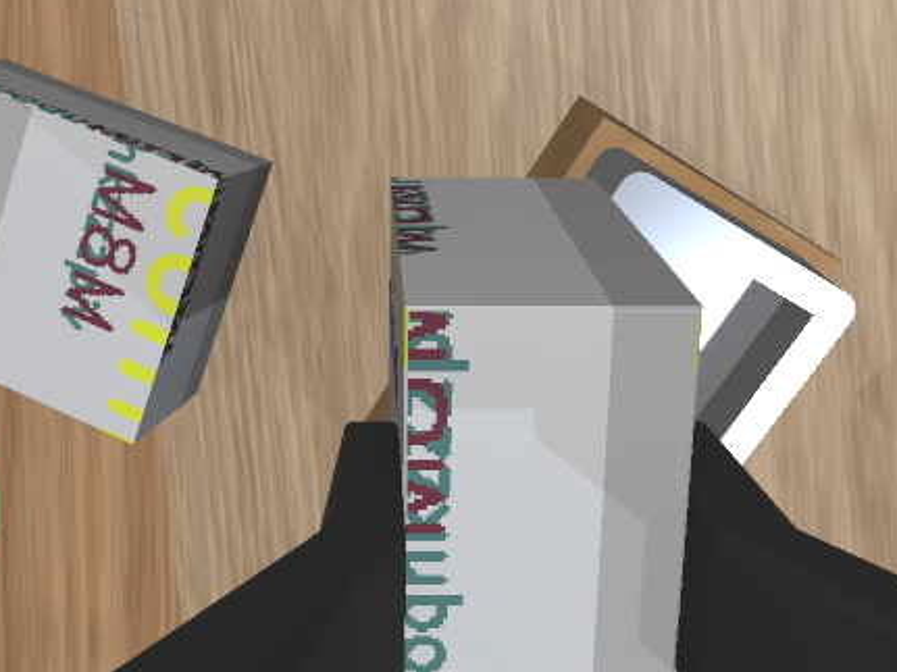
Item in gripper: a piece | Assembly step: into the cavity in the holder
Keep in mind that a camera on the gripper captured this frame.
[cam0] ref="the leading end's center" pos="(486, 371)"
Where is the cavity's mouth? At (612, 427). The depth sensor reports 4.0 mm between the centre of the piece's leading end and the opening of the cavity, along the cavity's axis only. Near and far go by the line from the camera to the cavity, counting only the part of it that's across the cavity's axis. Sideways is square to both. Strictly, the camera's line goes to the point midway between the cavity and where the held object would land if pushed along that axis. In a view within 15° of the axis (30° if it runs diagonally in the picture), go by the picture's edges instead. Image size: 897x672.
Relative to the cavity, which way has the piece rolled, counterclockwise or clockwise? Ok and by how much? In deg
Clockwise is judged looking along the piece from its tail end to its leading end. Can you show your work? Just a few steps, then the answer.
Across its leading end, its midline runs from (389, 371) to (583, 371)
Matched to the cavity, that would run from (403, 324) to (566, 418)
So it's rolled about 31° counterclockwise
Answer: counterclockwise, 31°

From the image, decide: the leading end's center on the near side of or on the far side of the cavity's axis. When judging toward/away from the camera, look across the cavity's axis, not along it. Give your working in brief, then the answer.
Leading end at (486, 371), cavity at (612, 427)
Gap along the axis ≈ 4.0 mm
Pushed straight in, it lands at (482, 359)
Its miss has a component of 107.5 px to the near side
Scale that way ≈ 6.62 px/mm
Offset = 107.5 / 6.62 = 16.2 mm
Answer: near side

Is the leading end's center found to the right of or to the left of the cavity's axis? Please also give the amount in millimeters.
left, 13.3 mm
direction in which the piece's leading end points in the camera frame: [0.00, -0.23, 0.97]
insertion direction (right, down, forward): [0.00, -0.23, 0.97]
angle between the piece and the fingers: 0°
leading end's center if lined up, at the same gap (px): (618, 441)
